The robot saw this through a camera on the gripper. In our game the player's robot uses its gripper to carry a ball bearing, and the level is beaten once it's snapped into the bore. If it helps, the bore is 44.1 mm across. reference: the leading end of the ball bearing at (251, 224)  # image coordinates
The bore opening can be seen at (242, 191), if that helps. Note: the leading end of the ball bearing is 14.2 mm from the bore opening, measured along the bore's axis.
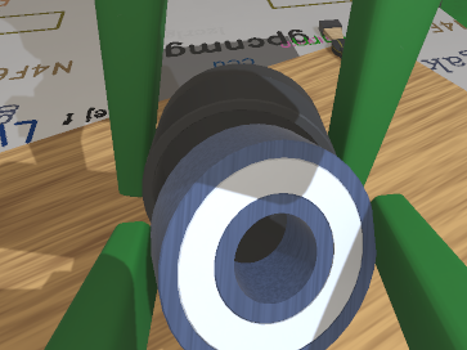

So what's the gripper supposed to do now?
Swing the ball bearing's tail end 16.2° to the left and 15.1° further from the camera, pivoting on its leading end. Move the ball bearing 0.0016 m to the left and 0.0018 m further from the camera. Then guide it straight in.
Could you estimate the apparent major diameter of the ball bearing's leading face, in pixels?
211 px
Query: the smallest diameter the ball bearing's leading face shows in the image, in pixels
181 px
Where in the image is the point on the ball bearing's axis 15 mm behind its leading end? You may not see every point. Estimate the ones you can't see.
(276, 258)
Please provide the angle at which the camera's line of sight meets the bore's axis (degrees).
36.0°
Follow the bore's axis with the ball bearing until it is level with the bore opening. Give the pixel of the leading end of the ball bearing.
(248, 184)
